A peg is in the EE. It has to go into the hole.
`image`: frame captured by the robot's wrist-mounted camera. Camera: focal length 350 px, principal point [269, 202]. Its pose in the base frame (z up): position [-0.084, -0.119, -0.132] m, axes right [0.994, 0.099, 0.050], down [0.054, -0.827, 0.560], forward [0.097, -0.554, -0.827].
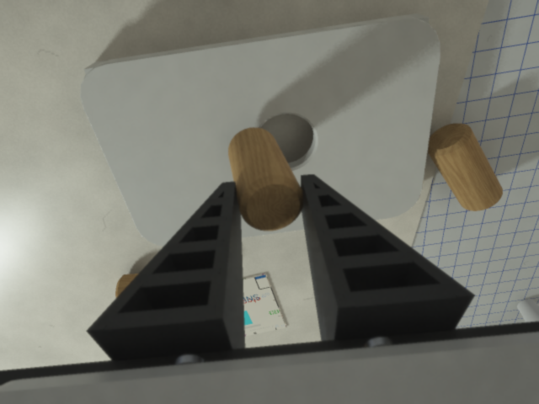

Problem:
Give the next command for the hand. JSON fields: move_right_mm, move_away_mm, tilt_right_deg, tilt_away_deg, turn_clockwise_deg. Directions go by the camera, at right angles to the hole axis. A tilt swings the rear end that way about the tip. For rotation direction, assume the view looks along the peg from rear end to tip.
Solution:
{"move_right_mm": 14.4, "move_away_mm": 1.9, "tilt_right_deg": -8, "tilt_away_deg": 2, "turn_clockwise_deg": 0}
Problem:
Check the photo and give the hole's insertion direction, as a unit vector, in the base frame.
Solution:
[0.00, 0.00, -1.00]
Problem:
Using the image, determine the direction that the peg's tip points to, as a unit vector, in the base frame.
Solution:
[-0.13, -0.05, -0.99]
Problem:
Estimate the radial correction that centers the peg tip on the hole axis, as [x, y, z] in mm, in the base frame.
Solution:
[14.5, 1.1, 0.0]
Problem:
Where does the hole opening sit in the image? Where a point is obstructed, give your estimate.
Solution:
[285, 143]
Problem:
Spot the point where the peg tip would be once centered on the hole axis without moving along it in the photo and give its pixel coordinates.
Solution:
[287, 149]
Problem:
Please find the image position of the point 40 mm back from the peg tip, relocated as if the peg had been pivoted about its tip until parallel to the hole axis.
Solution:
[253, 203]
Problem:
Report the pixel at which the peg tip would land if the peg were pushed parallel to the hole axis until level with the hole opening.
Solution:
[252, 143]
